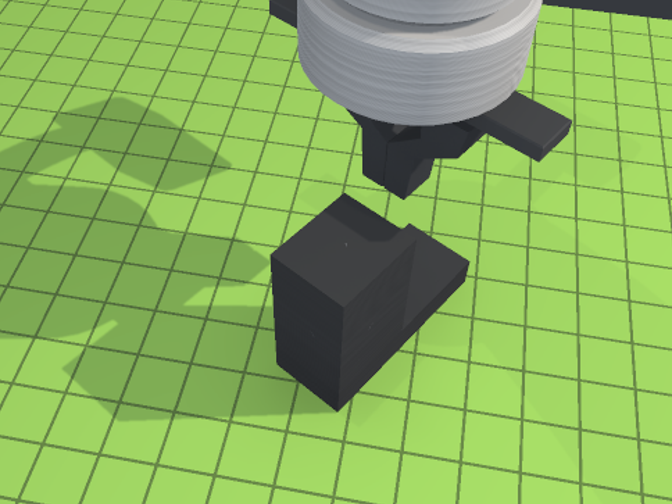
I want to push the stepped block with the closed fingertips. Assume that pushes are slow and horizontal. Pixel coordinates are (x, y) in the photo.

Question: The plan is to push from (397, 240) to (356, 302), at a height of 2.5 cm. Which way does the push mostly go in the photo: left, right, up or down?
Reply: down

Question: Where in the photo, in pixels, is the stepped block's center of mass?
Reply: (354, 301)

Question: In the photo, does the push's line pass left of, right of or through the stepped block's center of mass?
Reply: Through it

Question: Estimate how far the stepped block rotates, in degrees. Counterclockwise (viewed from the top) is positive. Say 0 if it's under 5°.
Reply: 0
